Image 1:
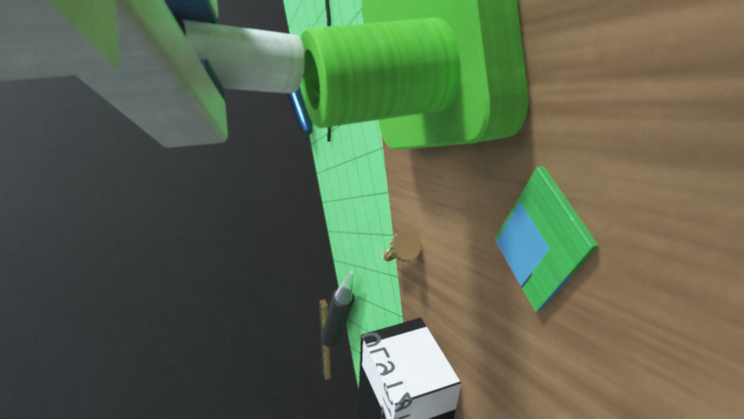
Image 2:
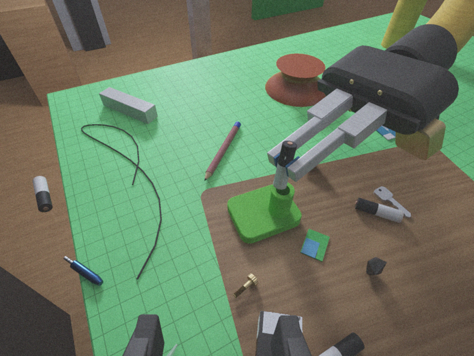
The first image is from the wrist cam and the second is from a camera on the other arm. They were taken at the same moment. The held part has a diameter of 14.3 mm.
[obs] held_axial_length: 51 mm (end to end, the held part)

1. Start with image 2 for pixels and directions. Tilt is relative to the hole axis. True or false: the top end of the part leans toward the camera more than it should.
False
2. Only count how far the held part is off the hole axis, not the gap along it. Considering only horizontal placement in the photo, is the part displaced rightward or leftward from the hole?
It's displaced leftward.
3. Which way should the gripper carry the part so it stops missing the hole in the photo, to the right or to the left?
It should carry it to the right.
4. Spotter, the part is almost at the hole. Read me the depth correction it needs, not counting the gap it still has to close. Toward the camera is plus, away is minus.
+2 mm
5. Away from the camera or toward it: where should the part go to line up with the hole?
Toward it
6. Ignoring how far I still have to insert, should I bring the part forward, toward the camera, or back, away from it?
I should bring it forward.
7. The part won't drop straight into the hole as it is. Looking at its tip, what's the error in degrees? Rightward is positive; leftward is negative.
-2°
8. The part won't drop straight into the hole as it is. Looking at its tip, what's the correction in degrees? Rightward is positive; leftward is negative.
+2°
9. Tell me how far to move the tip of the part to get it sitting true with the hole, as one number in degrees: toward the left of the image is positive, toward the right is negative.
-2°
